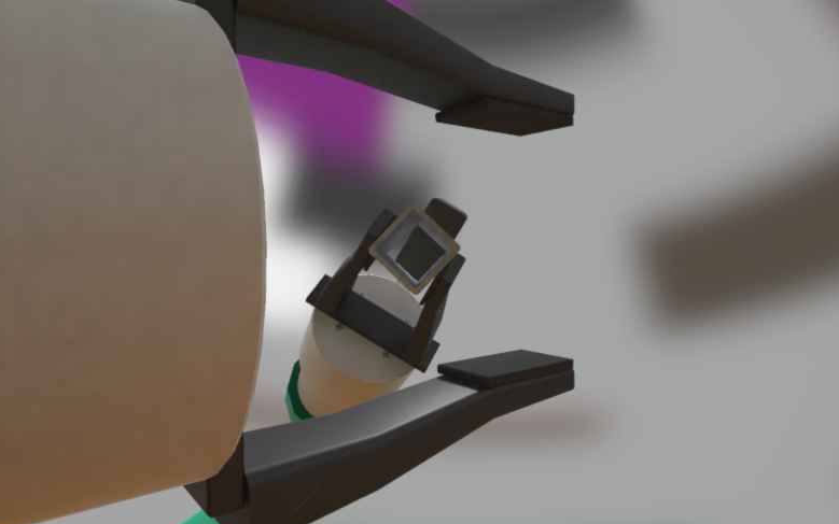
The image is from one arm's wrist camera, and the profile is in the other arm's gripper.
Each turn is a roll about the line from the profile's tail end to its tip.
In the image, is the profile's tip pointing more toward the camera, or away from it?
Toward
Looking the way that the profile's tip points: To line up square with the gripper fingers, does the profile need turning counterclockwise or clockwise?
Clockwise
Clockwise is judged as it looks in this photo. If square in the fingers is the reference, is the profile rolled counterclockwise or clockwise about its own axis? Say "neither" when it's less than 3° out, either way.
Clockwise
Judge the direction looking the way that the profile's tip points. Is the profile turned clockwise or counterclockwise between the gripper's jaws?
Counterclockwise
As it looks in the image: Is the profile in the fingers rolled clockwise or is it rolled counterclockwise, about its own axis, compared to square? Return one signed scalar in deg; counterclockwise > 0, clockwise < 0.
-11.5
